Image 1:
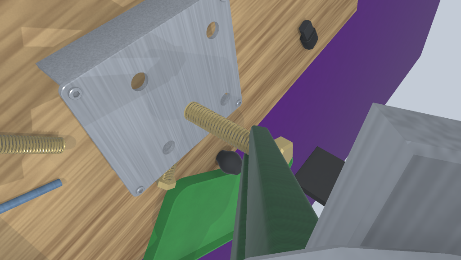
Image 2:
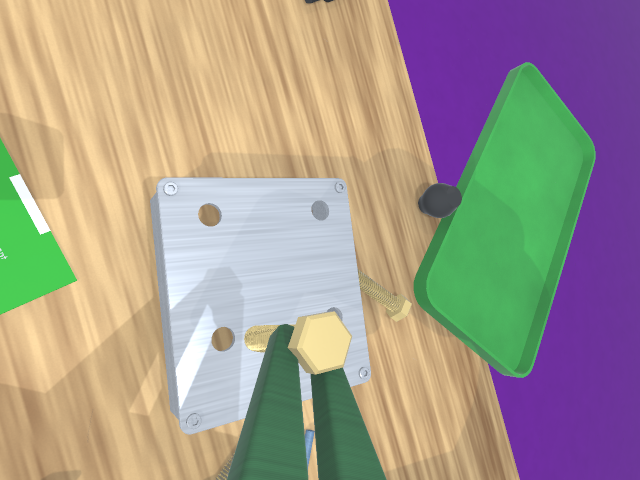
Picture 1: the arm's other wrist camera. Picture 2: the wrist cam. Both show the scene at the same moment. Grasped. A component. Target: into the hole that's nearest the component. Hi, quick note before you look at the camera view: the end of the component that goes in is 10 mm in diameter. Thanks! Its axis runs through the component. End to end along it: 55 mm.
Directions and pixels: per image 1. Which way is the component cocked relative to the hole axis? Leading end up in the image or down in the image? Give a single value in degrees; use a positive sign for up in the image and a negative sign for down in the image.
-3
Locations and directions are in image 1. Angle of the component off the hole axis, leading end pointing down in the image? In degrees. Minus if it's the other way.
3
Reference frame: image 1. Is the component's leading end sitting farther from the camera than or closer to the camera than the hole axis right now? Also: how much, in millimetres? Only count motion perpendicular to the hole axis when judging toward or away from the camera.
2 mm farther
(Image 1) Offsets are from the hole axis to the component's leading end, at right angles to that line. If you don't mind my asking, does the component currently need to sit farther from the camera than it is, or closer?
closer
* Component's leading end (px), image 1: (190, 110)
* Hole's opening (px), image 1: (139, 81)
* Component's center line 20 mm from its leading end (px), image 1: (220, 127)
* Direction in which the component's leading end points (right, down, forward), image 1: [-0.77, -0.42, 0.48]
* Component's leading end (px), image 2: (255, 338)
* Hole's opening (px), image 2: (223, 339)
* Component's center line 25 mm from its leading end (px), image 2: (282, 339)
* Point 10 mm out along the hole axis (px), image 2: (230, 340)
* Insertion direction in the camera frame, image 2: [-0.50, 0.13, 0.86]
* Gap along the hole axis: 38 mm
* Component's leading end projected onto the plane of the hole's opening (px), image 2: (225, 332)
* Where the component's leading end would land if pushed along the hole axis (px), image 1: (144, 80)
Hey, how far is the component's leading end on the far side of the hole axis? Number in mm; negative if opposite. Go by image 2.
0
